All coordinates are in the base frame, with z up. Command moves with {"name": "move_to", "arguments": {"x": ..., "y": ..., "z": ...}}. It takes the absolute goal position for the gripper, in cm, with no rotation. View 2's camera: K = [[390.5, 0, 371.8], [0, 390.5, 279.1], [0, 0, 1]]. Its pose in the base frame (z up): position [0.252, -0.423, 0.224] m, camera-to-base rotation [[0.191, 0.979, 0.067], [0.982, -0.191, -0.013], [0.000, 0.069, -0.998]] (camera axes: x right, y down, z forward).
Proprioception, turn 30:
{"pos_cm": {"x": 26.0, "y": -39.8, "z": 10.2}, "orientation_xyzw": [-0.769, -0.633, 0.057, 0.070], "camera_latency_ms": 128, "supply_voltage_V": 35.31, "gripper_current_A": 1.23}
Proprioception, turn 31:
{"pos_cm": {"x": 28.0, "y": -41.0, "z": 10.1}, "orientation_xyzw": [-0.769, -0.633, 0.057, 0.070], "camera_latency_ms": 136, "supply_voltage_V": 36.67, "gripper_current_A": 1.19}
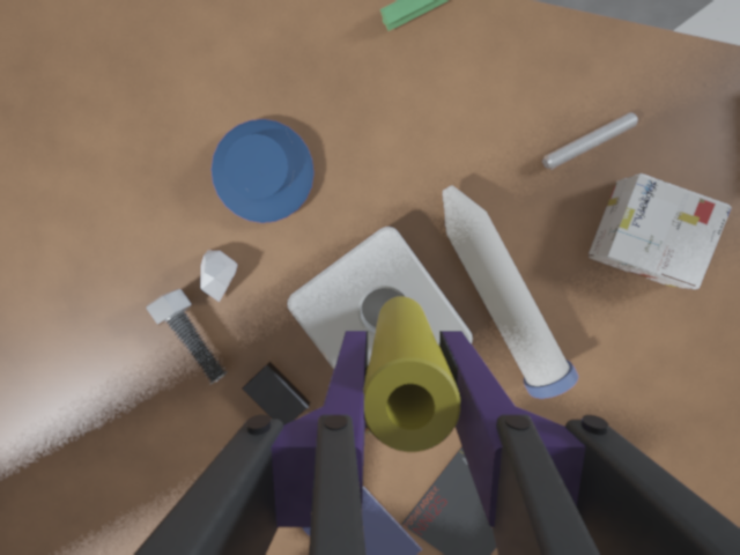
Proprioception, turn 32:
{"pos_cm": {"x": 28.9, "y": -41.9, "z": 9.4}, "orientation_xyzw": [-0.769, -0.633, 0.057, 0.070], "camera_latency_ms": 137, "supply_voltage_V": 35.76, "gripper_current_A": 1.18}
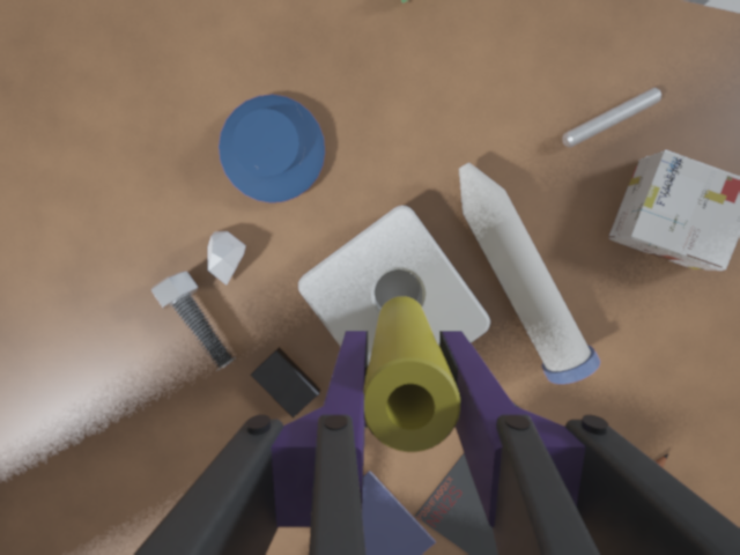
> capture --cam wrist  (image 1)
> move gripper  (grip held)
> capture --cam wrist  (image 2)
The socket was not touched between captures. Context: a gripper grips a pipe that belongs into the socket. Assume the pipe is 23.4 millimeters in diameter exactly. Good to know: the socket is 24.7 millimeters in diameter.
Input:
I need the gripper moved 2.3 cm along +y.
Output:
{"name": "move_to", "arguments": {"x": 28.9, "y": -39.6, "z": 9.4}}

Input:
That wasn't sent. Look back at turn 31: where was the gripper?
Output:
{"x": 28.0, "y": -41.0, "z": 10.1}

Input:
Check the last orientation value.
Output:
[-0.769, -0.633, 0.057, 0.070]

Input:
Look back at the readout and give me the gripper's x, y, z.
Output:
{"x": 28.9, "y": -41.9, "z": 9.4}
